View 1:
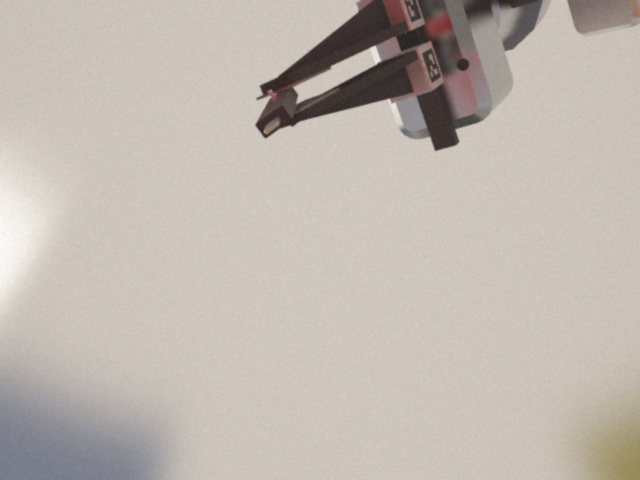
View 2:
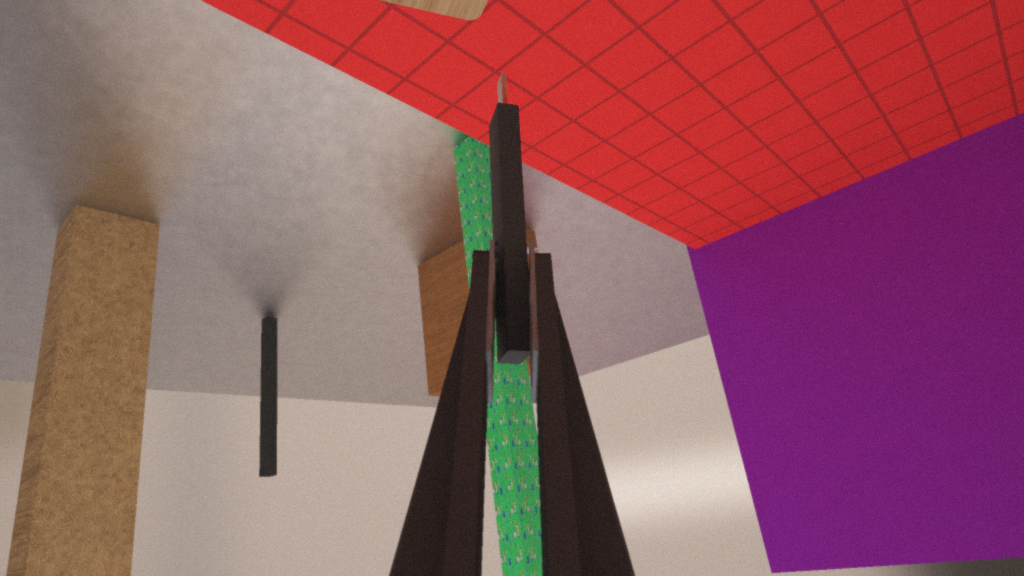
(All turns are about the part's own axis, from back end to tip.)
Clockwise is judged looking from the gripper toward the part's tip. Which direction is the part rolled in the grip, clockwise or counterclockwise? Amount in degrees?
clockwise, 14.3 degrees
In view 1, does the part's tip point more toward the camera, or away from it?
toward
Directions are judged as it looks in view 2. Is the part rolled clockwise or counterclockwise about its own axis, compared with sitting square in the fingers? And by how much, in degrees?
clockwise, 14.3 degrees
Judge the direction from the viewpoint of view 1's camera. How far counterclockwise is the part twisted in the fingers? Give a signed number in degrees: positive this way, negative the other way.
14.3
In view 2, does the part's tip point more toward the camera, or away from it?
away
